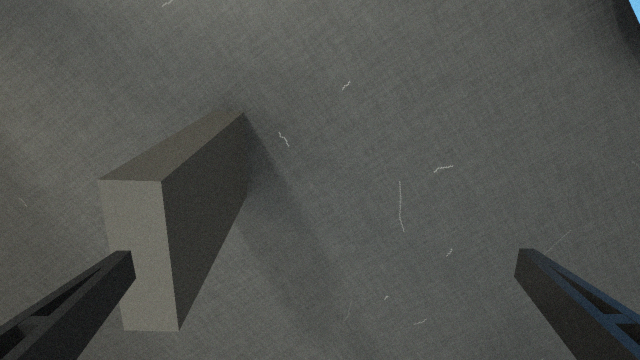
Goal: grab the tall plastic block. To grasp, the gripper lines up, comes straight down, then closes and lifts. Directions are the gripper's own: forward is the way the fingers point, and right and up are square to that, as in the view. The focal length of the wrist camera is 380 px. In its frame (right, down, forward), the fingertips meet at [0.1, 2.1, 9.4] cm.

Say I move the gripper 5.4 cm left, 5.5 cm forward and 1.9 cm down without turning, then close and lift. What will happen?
It's held firmly, and lifts cleanly.
